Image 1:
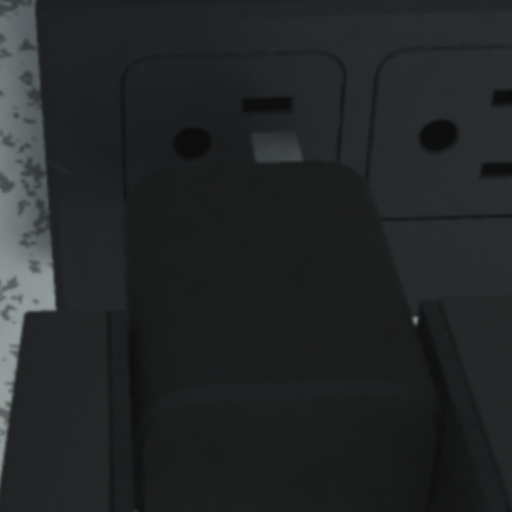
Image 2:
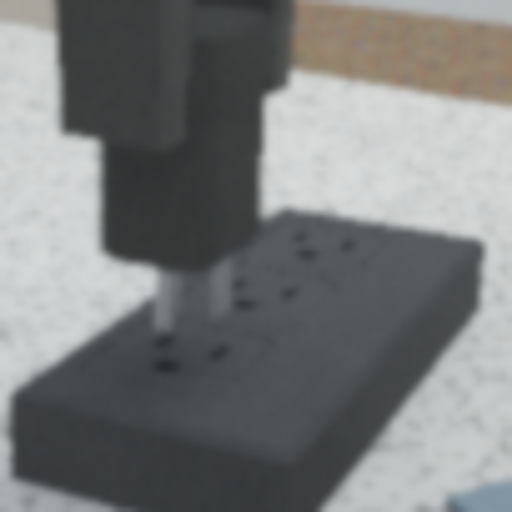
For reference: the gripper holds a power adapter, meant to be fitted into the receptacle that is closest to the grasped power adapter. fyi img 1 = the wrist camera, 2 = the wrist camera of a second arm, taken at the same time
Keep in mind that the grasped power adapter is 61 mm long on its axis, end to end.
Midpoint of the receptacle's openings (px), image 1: (231, 143)
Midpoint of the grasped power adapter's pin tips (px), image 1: (235, 174)
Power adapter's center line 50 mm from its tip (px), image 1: (276, 409)
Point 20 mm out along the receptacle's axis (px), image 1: (244, 219)
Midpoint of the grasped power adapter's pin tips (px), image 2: (180, 317)
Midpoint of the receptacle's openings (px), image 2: (179, 354)
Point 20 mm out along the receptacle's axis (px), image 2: (181, 262)
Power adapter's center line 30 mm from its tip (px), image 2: (182, 173)
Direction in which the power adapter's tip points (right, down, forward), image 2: [-0.03, 0.96, 0.28]
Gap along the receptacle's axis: 8.2 mm
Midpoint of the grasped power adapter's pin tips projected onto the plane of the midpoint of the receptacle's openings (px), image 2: (180, 355)
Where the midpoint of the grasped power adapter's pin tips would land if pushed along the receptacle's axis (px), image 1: (230, 144)

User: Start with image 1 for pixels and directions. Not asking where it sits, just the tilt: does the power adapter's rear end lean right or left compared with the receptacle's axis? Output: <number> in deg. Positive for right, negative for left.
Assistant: 0
